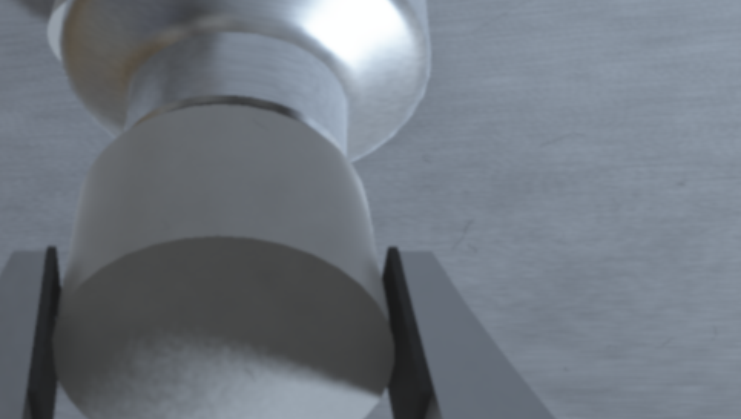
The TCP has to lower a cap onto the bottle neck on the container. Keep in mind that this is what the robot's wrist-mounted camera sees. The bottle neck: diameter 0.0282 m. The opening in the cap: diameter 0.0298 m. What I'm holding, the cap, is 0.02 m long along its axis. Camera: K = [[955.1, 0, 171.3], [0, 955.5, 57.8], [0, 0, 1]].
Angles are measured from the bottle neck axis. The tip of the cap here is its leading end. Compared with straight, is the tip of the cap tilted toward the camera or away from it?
The tip is tilted 14° away from the camera.
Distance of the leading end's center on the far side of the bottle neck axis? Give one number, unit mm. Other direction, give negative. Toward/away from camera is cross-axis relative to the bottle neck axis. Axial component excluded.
-5.2
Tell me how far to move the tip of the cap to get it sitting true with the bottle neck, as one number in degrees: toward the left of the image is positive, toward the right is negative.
-4°
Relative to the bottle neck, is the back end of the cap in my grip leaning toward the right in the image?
Yes
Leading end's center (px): (221, 220)
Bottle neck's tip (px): (231, 172)
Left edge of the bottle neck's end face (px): (124, 162)
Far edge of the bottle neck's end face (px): (226, 232)
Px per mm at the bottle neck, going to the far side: 4.8
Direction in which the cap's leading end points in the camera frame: [0.04, -0.54, 0.84]
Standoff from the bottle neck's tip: 10.4 mm
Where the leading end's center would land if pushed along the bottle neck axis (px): (228, 146)
